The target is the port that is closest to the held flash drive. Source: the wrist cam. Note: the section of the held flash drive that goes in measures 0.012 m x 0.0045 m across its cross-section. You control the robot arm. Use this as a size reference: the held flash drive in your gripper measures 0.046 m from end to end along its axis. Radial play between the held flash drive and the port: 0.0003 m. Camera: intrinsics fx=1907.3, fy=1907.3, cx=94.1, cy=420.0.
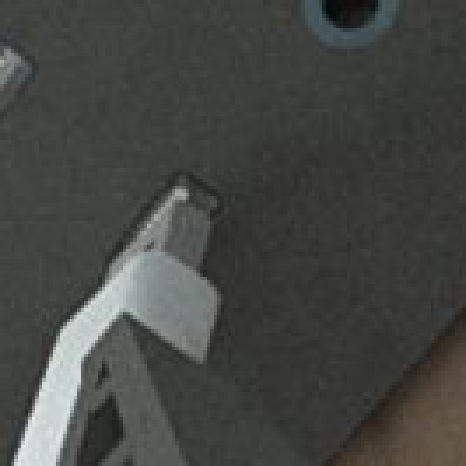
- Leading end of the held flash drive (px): (161, 242)
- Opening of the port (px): (162, 233)
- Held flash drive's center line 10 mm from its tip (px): (142, 303)
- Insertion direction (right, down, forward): [0.02, -0.45, 0.90]
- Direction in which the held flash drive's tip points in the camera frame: [0.21, -0.67, 0.72]
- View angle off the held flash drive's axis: 39°
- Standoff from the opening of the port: 2.8 mm
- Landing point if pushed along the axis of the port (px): (161, 232)
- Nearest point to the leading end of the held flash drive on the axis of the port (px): (162, 243)

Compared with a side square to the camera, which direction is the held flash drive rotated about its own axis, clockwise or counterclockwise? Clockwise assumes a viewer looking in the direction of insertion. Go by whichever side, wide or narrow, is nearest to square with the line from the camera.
Clockwise

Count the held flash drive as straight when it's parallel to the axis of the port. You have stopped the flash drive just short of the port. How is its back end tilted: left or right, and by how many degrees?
Left, 12°

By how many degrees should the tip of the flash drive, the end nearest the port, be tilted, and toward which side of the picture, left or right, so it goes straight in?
12° to the left

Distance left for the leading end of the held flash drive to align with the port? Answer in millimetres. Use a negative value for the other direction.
-0.1

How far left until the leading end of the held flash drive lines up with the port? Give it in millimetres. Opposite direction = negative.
-0.1

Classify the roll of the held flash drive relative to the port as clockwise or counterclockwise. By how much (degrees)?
0°

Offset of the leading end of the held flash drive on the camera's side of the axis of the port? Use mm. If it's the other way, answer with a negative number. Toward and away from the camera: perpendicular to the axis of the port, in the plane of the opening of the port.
0.1

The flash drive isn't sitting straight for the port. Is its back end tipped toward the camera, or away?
Away
